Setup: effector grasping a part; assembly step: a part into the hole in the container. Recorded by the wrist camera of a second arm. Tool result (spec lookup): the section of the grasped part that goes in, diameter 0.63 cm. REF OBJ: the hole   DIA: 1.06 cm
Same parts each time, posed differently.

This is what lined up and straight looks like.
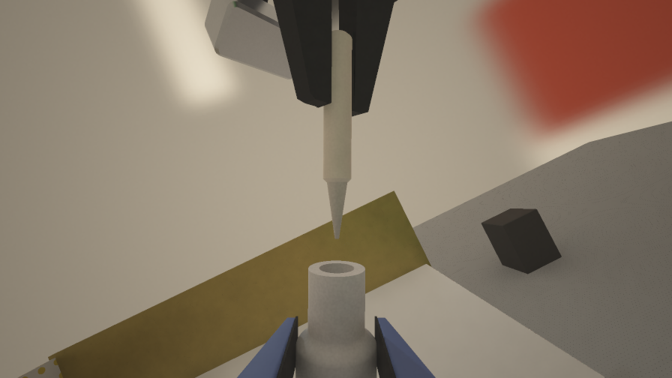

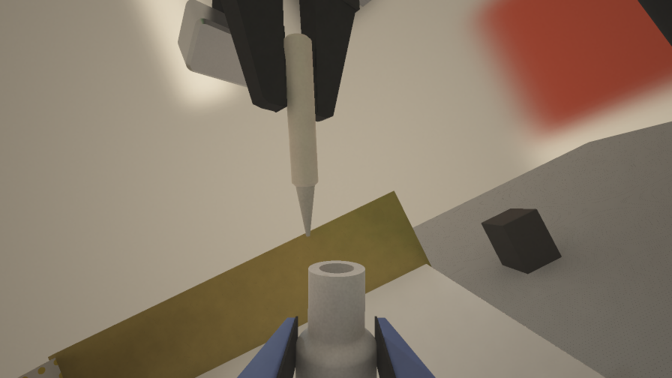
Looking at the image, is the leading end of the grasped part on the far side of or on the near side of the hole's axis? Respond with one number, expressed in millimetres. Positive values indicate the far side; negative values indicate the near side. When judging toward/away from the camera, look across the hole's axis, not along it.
+9

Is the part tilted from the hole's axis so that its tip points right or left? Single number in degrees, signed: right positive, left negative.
+3

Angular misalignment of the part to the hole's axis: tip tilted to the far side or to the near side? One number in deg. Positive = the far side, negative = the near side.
+10

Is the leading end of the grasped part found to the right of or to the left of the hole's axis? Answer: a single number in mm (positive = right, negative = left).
-9
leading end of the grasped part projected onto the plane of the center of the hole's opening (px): (307, 260)
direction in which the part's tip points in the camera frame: [0.04, 0.99, 0.15]

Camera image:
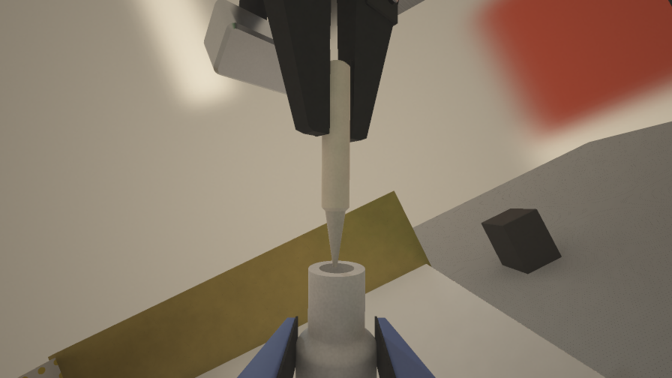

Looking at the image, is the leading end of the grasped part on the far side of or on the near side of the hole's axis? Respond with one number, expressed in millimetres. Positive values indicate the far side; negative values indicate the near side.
+1

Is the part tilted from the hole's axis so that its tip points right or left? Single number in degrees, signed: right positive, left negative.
0

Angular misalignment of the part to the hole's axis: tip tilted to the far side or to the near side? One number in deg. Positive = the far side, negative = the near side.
0

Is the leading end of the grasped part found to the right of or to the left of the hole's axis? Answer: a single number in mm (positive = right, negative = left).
-1
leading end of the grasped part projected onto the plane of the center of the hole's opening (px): (335, 267)
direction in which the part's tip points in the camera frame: [-0.01, 1.00, -0.01]

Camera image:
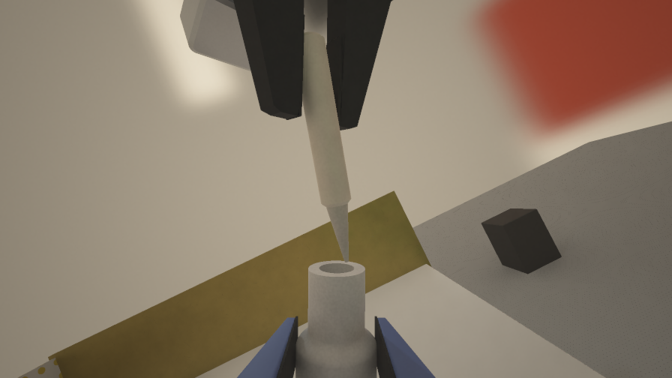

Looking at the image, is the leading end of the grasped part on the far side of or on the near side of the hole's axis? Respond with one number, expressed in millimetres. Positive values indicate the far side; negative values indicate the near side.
-3

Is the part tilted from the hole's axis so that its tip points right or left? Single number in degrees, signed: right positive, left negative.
+10

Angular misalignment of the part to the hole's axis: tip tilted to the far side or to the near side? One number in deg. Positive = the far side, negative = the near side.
+9

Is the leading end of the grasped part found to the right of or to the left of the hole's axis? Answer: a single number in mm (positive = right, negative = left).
+3
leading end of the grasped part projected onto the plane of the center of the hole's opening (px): (346, 271)
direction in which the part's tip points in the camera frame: [0.17, 0.98, 0.13]

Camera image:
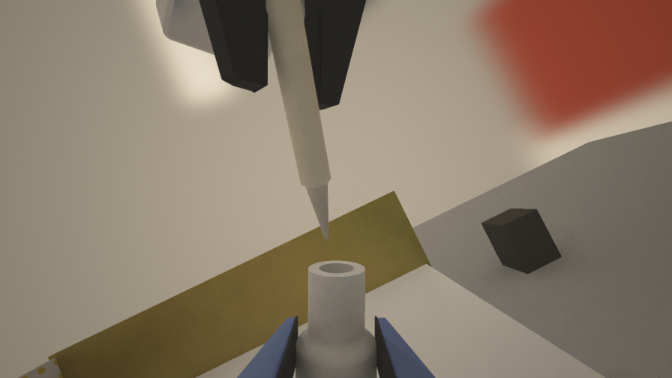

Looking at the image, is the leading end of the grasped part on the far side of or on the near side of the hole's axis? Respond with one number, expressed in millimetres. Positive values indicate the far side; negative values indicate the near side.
-1

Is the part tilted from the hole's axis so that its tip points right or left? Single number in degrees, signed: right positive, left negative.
+10

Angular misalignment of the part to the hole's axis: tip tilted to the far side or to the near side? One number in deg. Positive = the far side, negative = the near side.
+19

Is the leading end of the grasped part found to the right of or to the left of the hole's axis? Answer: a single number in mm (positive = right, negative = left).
-3
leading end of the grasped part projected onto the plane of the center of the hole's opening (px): (326, 269)
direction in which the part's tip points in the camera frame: [0.16, 0.94, 0.30]

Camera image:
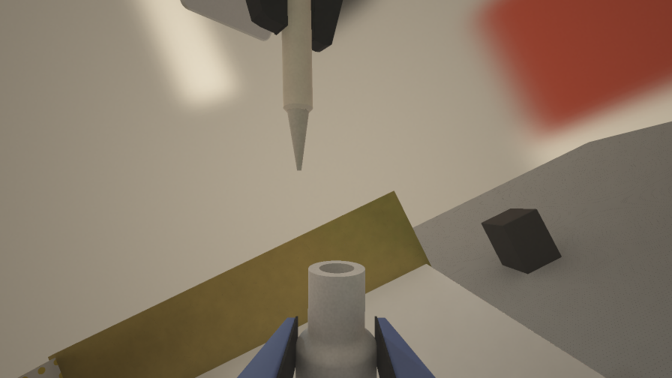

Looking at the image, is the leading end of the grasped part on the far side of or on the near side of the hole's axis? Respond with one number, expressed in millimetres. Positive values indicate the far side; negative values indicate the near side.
-3

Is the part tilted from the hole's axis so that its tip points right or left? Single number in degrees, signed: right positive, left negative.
+1

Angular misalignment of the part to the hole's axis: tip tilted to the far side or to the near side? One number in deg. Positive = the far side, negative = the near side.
-1

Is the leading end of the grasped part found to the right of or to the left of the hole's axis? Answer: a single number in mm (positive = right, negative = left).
-11
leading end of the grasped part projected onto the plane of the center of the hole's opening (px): (298, 271)
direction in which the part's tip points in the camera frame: [0.02, 1.00, -0.02]

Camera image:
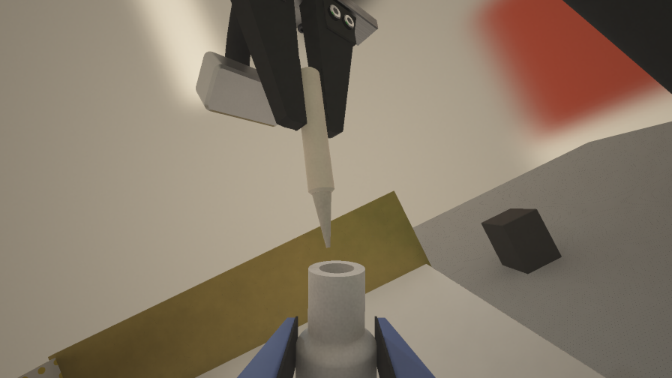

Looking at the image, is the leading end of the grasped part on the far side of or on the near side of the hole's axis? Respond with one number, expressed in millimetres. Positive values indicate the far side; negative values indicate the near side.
+1

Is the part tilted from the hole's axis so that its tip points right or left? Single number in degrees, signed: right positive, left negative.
+8

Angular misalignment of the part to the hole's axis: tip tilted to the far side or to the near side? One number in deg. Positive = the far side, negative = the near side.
-12

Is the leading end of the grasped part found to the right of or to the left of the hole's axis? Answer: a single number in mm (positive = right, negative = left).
-3
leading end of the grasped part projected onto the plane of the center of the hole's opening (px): (328, 266)
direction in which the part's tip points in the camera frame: [0.13, 0.97, -0.22]

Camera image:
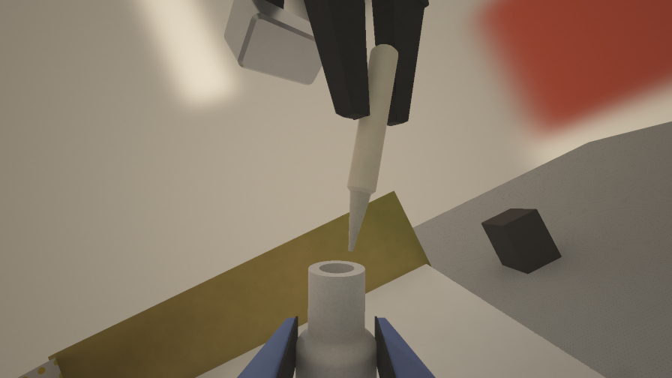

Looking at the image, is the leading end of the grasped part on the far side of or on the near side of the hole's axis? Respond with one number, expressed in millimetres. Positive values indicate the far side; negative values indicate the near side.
-4

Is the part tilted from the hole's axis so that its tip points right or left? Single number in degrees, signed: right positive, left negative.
-10

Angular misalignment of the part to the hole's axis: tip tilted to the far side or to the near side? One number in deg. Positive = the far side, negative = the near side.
-5

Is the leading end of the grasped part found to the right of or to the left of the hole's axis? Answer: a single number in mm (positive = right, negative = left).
+4
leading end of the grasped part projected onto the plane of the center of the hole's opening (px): (350, 272)
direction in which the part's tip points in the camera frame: [-0.18, 0.98, -0.10]
